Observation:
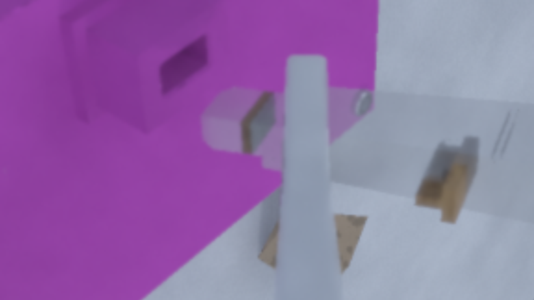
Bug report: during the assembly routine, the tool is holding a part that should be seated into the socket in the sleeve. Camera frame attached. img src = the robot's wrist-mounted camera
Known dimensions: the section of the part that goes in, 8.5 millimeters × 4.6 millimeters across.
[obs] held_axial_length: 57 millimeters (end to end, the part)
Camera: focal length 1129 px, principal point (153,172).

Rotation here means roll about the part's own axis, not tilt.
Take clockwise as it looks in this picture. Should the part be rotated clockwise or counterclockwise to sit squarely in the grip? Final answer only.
Counterclockwise
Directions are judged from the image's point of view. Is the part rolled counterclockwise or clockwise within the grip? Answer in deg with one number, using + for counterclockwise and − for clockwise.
-11.2
